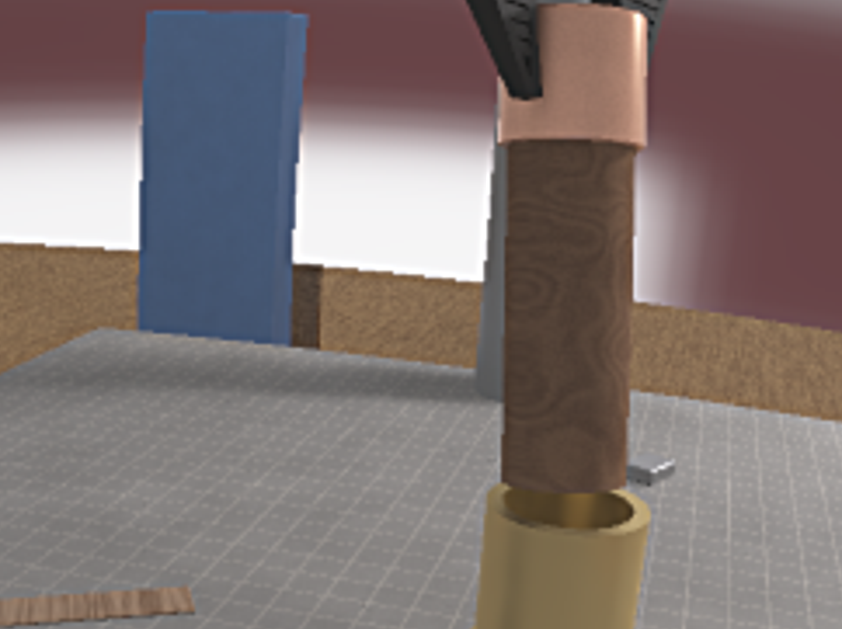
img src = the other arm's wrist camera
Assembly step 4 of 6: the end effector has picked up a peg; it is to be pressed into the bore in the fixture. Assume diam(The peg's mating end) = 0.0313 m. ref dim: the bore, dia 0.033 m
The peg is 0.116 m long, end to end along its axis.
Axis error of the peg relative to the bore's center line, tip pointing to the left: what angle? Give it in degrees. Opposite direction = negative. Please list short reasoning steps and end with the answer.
Tip at (563, 482)
50 mm back along its center line: (568, 280)
If it were straight, that would be at (586, 285)
The difference has a component of 18.0 px to the left
At about 4.17 px/mm, that's 18.0 / 4.17 = 4.3 mm
Its upper end leans asin(4.3 / 50) = 5° that way, so its tip points to the right
Answer: -5
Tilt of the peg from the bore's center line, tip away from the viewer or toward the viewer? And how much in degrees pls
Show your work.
If it were straight, the peg would be seen about 70° from end-on
It's seen about 81° from end-on
Its upper end leans 81 - 70 = 11° away from the viewer, so its tip points toward the viewer
Answer: Toward, 11°
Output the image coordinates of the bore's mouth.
(568, 503)
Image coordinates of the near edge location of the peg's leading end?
(561, 492)
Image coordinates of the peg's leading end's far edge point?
(566, 472)
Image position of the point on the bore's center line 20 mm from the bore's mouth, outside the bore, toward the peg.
(577, 427)
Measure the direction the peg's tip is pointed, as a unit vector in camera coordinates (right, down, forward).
[-0.02, 0.97, 0.25]
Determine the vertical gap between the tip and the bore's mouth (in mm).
4.1 mm
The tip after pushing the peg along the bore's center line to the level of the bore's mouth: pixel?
(562, 497)
